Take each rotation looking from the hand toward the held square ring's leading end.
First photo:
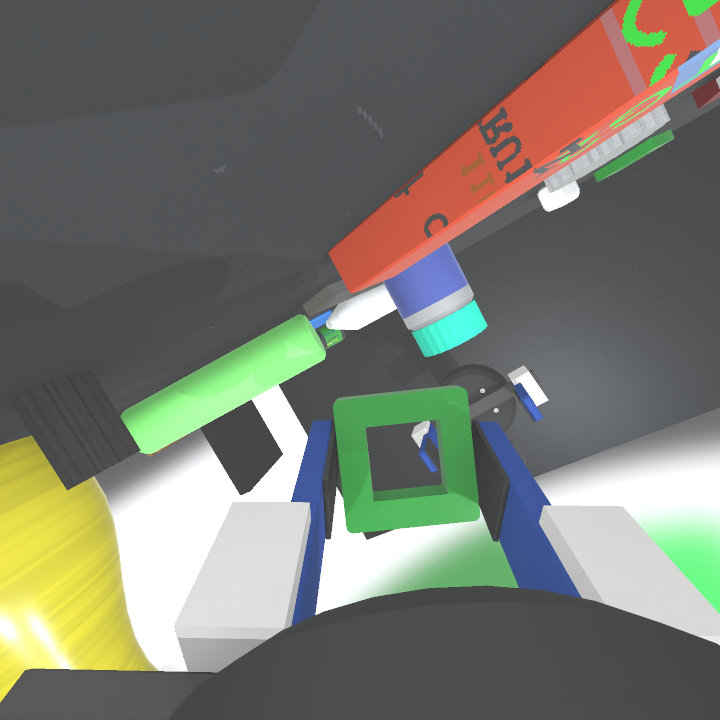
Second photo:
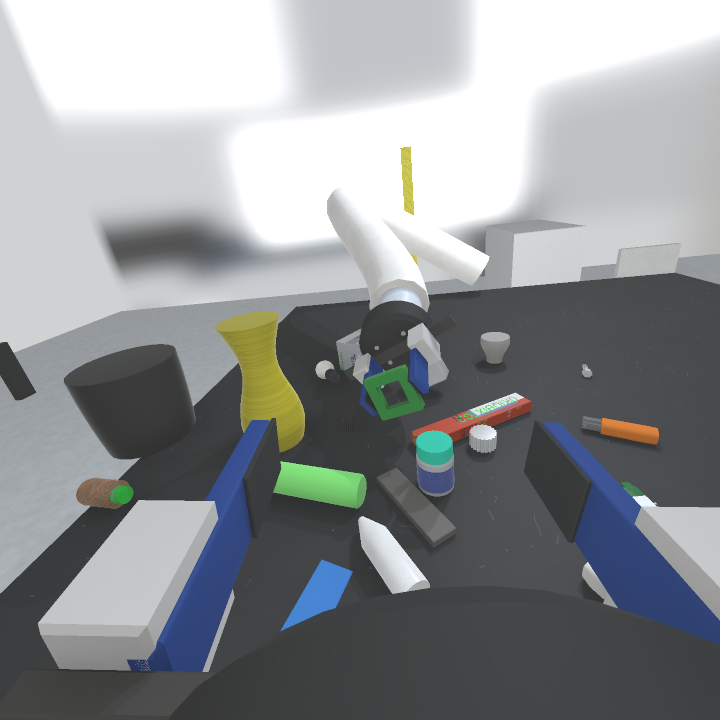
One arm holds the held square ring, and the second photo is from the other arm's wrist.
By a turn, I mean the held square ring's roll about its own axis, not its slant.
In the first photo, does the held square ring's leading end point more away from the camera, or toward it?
away
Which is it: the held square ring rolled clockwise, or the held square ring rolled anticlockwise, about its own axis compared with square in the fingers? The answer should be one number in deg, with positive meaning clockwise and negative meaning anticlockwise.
-6.6
